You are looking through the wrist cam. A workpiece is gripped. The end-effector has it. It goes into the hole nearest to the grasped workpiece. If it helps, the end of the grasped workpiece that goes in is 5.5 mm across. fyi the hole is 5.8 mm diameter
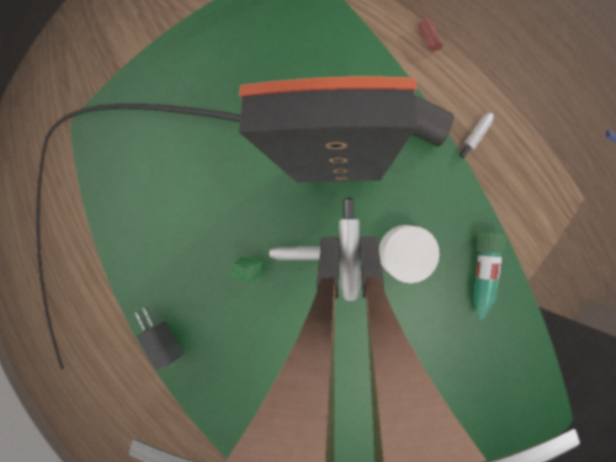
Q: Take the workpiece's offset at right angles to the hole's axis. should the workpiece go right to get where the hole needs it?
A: no
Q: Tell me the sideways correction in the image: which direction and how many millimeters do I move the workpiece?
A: Left, 5 mm
